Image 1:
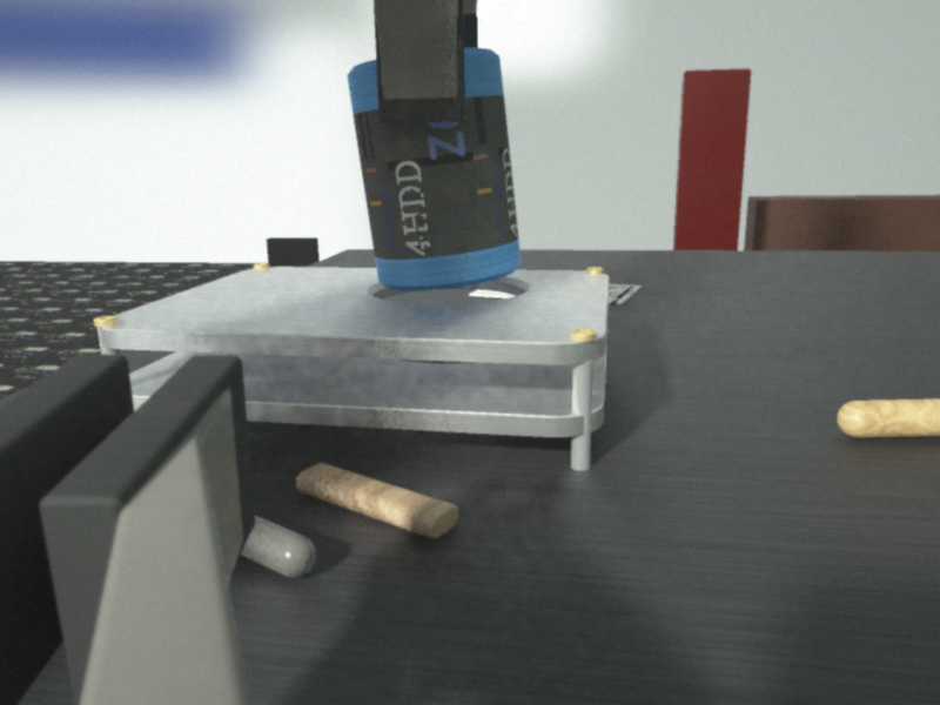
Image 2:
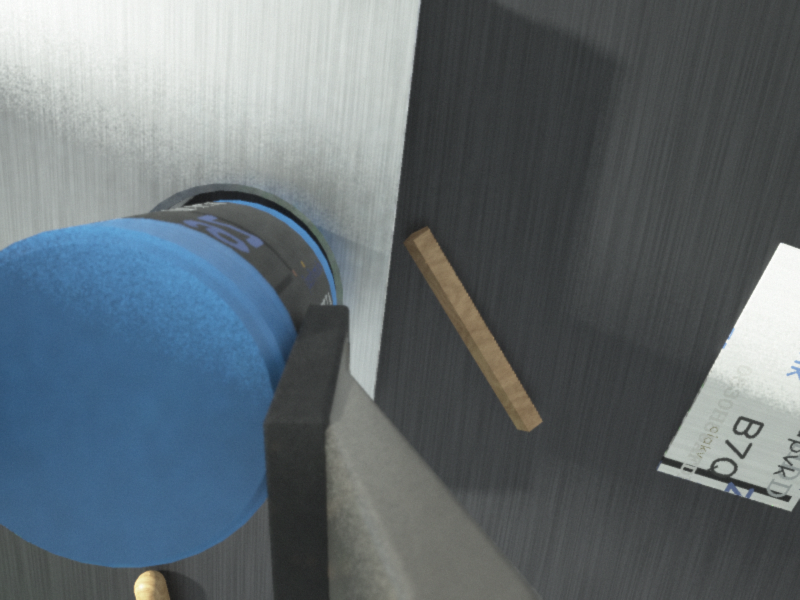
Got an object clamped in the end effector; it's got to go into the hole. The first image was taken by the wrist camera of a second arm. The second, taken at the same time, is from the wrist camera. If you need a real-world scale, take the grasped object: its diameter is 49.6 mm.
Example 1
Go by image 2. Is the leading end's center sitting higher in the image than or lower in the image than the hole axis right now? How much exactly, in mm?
0.4 mm lower
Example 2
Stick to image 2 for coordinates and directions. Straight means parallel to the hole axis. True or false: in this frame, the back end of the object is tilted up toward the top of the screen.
True
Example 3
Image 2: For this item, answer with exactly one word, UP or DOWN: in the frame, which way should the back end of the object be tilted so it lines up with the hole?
DOWN
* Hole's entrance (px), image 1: (449, 287)
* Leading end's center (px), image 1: (450, 276)
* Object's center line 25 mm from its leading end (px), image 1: (441, 203)
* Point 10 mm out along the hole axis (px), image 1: (448, 258)
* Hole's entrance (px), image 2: (232, 295)
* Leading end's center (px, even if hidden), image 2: (237, 300)
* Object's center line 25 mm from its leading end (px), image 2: (207, 326)
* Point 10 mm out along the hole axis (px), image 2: (222, 307)
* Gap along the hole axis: 3.4 mm
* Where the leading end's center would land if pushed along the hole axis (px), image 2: (240, 296)
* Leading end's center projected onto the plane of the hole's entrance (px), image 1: (450, 286)
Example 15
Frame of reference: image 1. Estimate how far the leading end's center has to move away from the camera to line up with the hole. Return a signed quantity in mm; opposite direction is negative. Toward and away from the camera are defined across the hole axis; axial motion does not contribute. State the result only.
-2.1
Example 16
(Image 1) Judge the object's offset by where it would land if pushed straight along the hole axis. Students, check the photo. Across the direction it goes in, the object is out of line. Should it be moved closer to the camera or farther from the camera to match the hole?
Closer
